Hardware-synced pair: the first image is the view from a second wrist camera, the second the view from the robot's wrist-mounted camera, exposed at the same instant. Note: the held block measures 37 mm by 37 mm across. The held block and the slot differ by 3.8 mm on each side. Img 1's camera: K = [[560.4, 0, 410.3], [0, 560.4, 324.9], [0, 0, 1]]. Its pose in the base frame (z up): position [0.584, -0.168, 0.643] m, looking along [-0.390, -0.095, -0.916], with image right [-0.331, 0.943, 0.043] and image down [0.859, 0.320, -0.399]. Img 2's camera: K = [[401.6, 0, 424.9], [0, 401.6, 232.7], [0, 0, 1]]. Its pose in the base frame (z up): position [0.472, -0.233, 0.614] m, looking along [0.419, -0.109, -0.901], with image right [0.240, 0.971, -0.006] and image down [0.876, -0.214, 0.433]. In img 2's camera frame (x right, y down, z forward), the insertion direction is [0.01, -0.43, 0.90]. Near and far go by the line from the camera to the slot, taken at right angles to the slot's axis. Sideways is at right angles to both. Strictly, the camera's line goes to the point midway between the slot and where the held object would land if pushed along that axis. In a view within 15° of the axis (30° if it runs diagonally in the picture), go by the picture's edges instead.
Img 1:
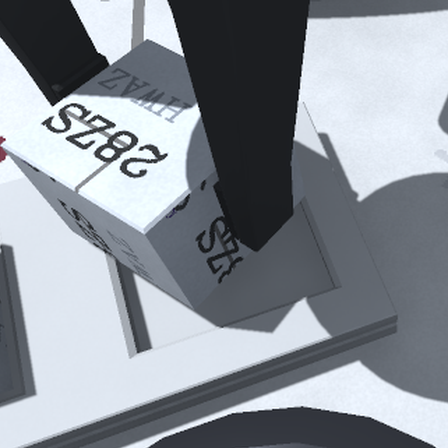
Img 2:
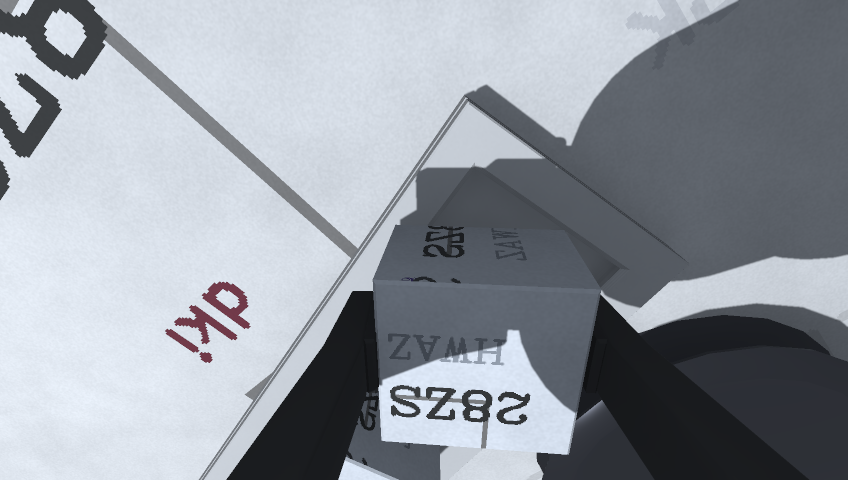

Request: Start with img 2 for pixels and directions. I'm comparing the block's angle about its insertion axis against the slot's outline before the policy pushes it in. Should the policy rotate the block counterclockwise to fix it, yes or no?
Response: No.
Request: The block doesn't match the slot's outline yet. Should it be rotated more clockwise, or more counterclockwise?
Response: It should be rotated more clockwise.
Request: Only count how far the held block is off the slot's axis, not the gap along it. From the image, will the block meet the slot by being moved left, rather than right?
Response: No
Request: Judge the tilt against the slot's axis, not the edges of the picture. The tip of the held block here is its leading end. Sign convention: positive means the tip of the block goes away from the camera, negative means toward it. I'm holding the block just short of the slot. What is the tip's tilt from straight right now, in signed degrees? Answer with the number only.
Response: 4
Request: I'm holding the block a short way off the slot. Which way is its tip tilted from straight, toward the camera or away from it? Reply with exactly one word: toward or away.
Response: away
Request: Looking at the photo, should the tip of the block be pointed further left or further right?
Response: It should be pointed further left.
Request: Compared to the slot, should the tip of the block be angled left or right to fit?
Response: Left.
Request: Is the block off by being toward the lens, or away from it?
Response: Toward the lens, 1.7 mm.
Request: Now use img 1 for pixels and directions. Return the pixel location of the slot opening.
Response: (212, 235)
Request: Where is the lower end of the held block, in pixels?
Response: (192, 214)
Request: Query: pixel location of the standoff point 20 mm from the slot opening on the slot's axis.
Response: (184, 181)
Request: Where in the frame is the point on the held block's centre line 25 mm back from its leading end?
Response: (148, 128)
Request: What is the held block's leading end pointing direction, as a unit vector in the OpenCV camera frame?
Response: [-0.01, 0.48, 0.88]
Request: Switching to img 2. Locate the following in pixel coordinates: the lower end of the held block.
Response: (474, 298)
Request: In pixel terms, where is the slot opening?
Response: (492, 291)
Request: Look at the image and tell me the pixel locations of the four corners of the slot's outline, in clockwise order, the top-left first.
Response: (476, 170), (622, 271), (505, 383), (369, 310)
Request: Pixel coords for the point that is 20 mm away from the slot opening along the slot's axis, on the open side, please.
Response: (507, 346)
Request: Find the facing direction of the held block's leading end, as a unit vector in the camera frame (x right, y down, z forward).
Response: [0.08, -0.38, 0.92]
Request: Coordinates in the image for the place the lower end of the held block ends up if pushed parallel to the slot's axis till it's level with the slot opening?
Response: (472, 289)
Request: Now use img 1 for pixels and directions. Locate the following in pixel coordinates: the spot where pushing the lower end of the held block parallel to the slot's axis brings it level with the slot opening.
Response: (197, 223)
